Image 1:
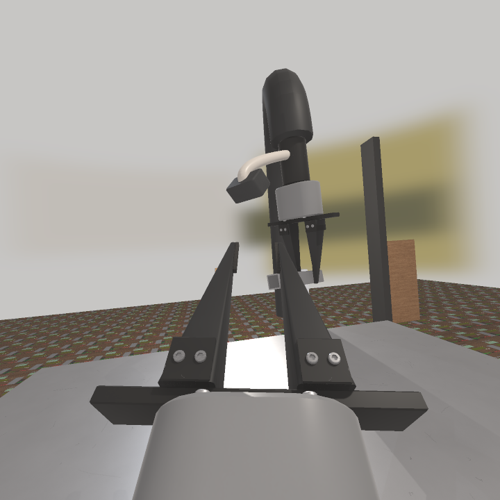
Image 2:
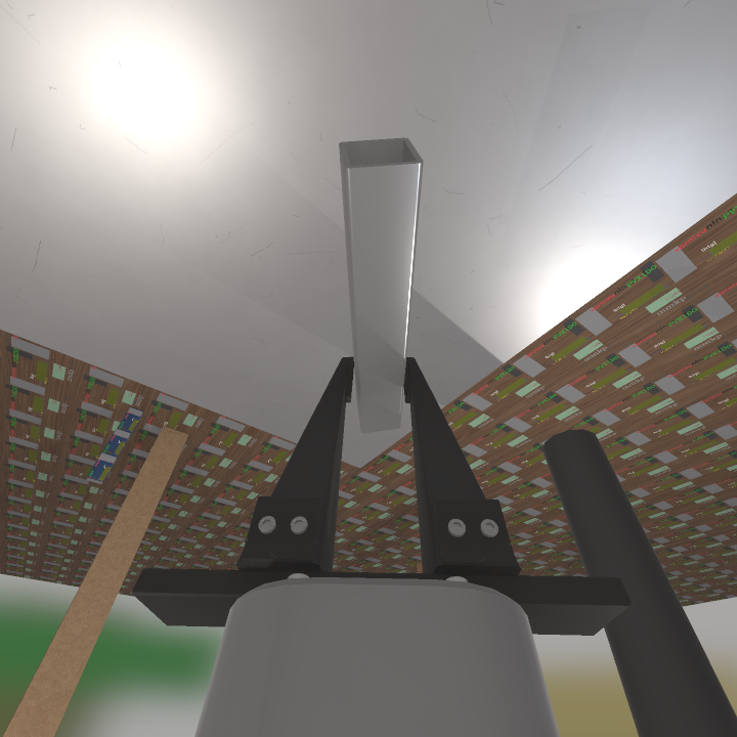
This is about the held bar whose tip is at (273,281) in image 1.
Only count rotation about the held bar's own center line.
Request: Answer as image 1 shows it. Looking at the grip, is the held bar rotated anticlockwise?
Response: yes

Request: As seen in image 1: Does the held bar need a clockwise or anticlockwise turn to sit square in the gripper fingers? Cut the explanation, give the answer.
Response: clockwise

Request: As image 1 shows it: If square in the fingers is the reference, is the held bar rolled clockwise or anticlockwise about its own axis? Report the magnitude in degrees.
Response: anticlockwise, 9.2°

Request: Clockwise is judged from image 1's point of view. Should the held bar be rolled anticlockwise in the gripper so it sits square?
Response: no
